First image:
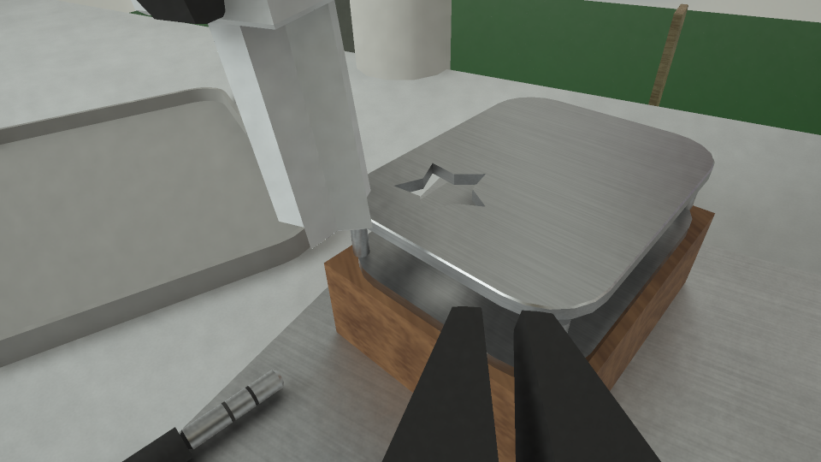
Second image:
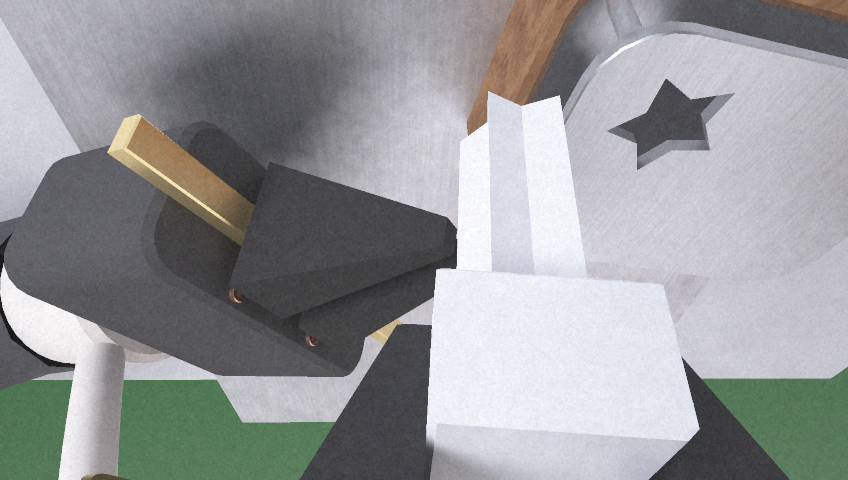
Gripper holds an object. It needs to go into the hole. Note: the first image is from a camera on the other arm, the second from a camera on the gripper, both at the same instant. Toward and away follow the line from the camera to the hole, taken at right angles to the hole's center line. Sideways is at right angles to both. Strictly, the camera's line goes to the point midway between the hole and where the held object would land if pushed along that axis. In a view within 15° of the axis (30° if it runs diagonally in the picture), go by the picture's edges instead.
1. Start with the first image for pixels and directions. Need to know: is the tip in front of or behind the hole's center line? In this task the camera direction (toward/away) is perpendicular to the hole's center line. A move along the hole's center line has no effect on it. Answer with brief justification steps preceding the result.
The first image: tip at (331, 218), hole at (444, 187)
The second image: tip at (515, 127), hole at (670, 126)
Let g be the gap along the axis, d the offset away from the first image's camera, and s the offset to the right in the first image
s ≈ -28.2 mm
In the first image it looks -6.9 mm out along the axis: 0.84 g + 0.53 d + 0.07 s = -6.9
In the second image it looks -25.7 mm across the axis (right is positive): 1.0 d - 0.02 s = -25.7
Solving: g = 10.7 mm, d = -26.3 mm
Answer: In front
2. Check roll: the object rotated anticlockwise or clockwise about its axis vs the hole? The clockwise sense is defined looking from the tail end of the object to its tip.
Anticlockwise
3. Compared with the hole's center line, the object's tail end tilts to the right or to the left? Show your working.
Tip at (331, 218)
30 mm back along its center line: (297, 90)
If it were straight, that would be at (310, 85)
The difference has a component of 12.3 px to the left
At about 5.53 px/mm, that's 12.3 / 5.53 = 2.2 mm
Its tail end leans asin(2.2 / 30) = 4° that way, so its tip points to the right
Answer: Left
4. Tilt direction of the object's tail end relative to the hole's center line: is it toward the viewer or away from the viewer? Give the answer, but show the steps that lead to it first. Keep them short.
If it were straight, the object would be seen about 55° from end-on
It's seen about 53° from end-on
Its tail end leans 55 - 53 = 2° toward the viewer, so its tip points away from the viewer
Answer: Toward
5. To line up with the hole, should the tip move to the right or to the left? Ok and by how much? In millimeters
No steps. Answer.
28.2 mm right
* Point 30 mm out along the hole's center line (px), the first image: (445, 82)
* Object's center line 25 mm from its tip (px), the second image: (522, 221)
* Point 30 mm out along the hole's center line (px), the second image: (714, 231)
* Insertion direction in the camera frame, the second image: [-0.02, -0.79, 0.61]
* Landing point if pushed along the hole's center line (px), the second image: (509, 94)
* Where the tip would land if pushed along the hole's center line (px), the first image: (337, 254)
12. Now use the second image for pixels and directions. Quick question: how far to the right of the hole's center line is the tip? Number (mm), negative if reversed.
-29.5
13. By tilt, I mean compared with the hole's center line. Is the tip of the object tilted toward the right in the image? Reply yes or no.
yes
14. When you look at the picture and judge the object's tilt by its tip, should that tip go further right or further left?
The tip should go further left.
